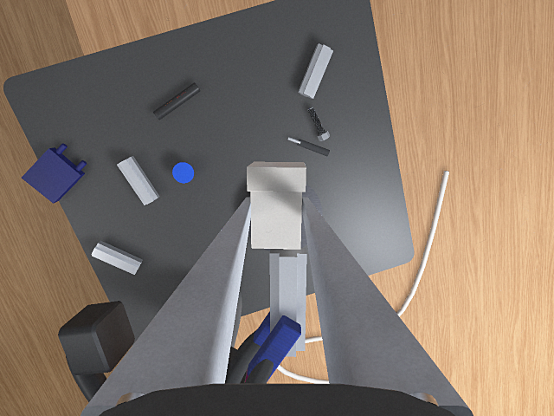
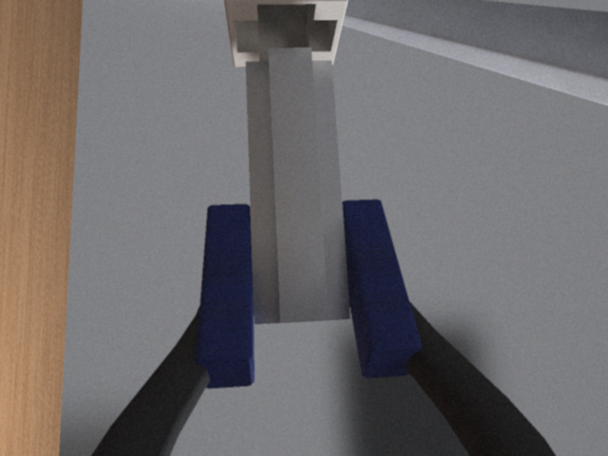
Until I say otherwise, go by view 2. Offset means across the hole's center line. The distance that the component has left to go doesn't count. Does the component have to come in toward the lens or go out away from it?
in
